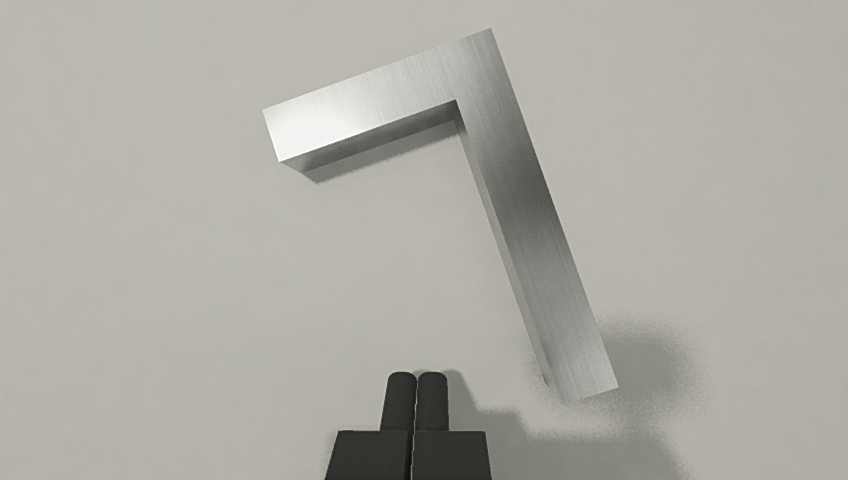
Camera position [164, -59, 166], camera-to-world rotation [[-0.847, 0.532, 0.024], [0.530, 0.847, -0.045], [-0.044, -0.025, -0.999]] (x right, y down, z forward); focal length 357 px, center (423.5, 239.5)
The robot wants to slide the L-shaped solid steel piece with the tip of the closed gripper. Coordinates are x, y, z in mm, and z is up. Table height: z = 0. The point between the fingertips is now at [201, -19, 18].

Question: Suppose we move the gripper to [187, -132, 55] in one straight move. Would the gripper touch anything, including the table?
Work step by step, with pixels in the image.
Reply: Path of the gripper's tip: [417, 379] to [259, 94]
Height above the table: 18 mm to 55 mm
Nothing is in the way.
Answer: No.
